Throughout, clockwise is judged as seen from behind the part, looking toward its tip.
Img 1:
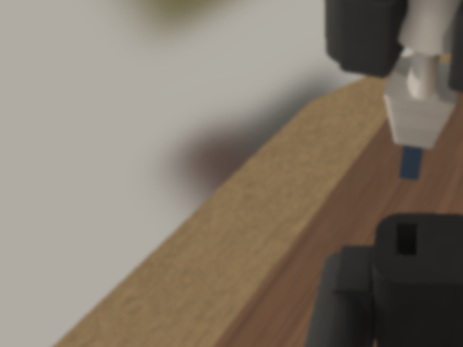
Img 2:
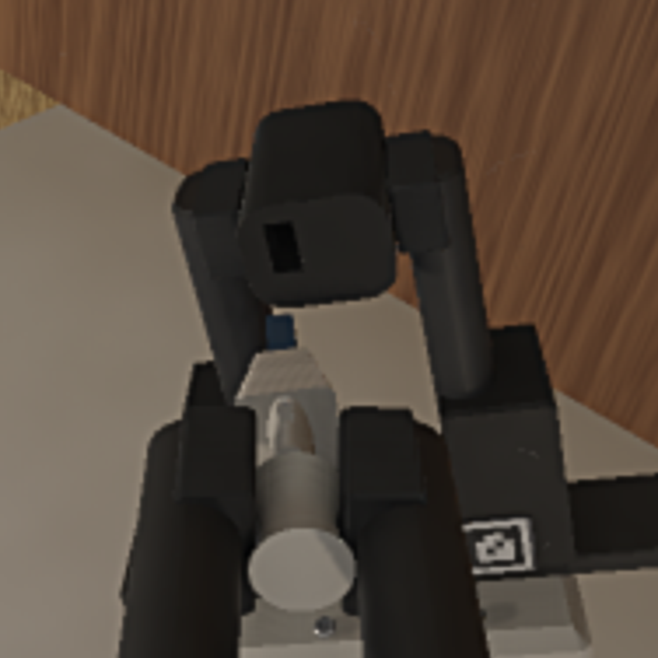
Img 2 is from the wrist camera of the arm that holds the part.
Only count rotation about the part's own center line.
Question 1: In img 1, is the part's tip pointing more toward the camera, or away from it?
away

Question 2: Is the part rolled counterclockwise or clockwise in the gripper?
counterclockwise
